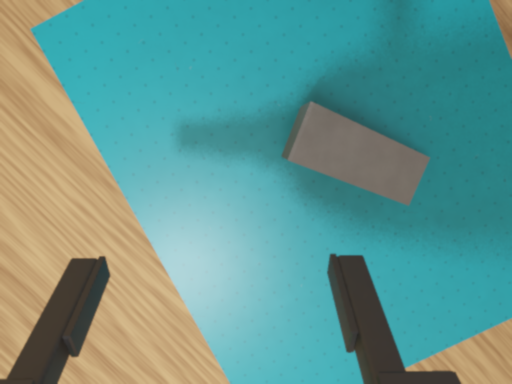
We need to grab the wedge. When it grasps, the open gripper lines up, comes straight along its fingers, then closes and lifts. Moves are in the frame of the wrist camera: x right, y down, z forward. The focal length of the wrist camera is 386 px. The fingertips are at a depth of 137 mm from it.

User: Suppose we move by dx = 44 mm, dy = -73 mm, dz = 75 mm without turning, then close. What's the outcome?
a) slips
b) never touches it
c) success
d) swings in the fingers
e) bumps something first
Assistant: a

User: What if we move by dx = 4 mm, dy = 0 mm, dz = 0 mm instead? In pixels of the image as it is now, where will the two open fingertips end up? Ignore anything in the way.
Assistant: [120, 265] and [340, 262]

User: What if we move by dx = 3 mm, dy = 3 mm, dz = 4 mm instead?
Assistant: [121, 272] and [335, 269]

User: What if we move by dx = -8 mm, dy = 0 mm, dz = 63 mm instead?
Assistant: [139, 242] and [289, 240]
